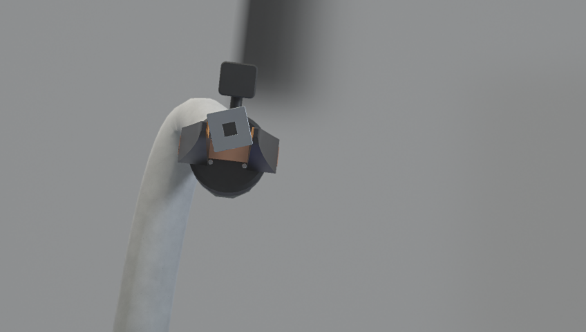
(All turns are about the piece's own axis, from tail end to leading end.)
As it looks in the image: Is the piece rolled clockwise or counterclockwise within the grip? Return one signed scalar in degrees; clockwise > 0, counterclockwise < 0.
-19
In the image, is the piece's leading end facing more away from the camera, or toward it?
toward
